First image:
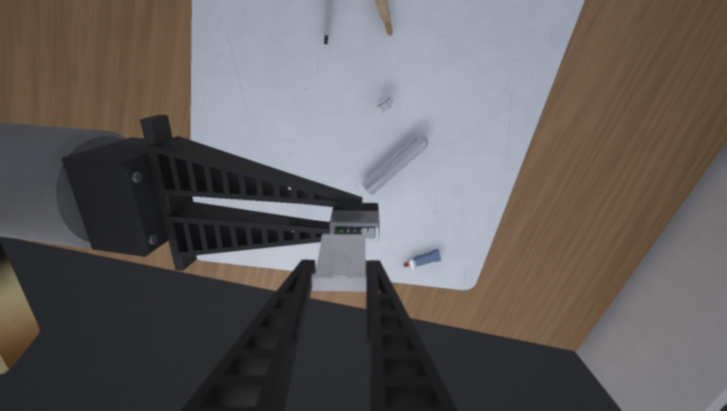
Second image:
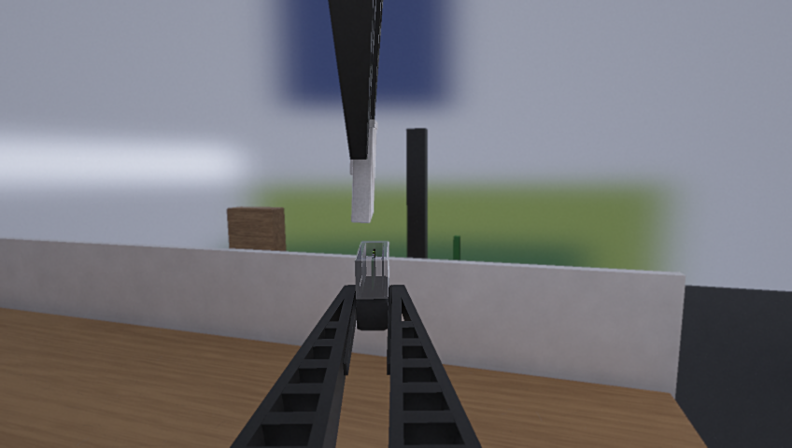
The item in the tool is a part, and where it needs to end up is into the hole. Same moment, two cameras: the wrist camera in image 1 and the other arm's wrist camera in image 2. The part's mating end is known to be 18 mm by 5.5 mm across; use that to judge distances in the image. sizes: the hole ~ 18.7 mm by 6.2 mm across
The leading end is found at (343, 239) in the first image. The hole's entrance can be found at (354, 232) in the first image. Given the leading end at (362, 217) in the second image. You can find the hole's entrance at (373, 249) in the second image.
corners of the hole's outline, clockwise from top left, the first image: (333, 226), (375, 226), (375, 238), (334, 238)
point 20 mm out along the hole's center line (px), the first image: (353, 255)
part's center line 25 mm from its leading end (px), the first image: (340, 277)
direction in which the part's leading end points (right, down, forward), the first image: [-0.02, -0.47, 0.88]
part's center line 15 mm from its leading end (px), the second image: (364, 168)
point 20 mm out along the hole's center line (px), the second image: (371, 188)
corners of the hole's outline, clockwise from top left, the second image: (365, 242), (383, 242), (381, 257), (361, 257)
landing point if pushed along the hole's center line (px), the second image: (363, 253)
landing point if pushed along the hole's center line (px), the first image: (345, 227)
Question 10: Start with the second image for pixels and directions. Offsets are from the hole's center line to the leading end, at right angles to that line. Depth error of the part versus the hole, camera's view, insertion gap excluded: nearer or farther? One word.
nearer
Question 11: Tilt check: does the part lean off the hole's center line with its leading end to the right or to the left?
left
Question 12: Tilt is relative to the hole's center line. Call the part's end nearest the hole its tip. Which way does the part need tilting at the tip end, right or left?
Right
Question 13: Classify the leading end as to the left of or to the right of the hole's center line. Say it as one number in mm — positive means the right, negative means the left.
-3
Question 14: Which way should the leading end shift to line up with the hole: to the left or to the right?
right
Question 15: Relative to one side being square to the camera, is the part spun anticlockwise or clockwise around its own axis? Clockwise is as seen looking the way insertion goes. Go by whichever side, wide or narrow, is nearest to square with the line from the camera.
clockwise
